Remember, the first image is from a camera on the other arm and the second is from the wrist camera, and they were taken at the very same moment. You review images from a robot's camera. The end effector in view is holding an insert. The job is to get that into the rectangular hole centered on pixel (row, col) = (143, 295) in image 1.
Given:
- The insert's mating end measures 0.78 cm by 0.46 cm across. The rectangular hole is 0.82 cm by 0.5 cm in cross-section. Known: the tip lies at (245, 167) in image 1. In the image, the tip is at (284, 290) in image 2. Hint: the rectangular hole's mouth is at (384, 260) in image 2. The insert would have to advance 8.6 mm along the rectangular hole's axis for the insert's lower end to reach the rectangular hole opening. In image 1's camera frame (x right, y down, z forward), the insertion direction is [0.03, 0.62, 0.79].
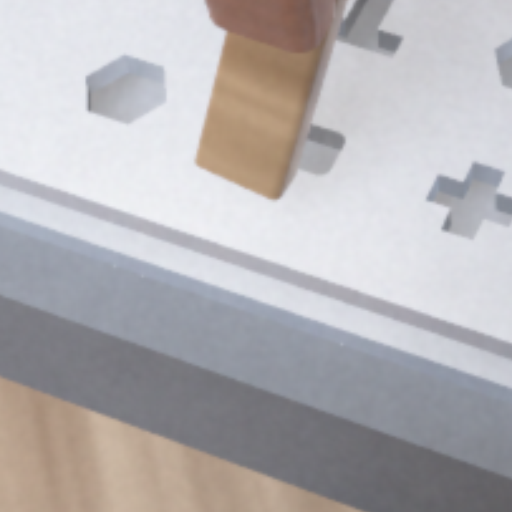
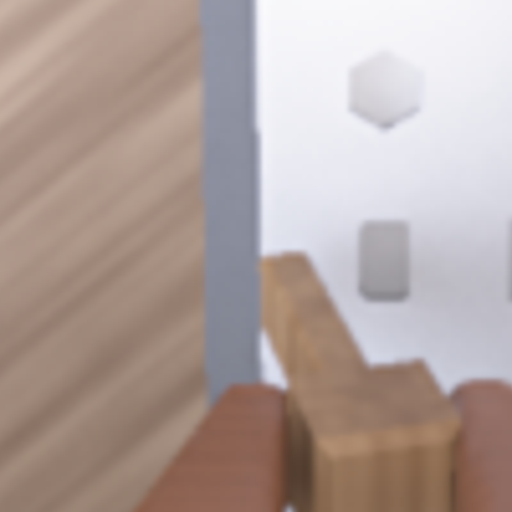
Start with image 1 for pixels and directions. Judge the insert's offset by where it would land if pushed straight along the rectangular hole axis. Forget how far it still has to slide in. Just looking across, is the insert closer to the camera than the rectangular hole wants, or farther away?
closer
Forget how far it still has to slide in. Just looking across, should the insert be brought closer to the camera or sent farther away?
farther away
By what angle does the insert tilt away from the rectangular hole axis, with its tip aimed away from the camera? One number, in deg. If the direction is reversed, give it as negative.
-8
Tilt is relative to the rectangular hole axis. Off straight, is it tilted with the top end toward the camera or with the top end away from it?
Top away
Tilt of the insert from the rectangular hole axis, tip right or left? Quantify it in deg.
Left, 17°
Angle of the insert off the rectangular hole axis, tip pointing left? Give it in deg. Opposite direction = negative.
17
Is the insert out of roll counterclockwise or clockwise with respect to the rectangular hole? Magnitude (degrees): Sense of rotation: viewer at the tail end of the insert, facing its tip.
Counterclockwise, 1°
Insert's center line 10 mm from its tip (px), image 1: (270, 76)
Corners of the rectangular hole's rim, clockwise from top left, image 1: (265, 109), (349, 135), (326, 178), (241, 150)
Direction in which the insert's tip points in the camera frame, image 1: [-0.24, 0.73, 0.64]
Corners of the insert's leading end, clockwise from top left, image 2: (259, 254), (308, 249), (308, 325), (260, 331)
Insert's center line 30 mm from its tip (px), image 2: (374, 469)
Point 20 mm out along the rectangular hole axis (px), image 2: (388, 322)
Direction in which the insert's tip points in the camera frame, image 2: [-0.27, -0.27, 0.92]
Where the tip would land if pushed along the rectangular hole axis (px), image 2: (288, 265)
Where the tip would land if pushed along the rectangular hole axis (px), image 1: (254, 226)
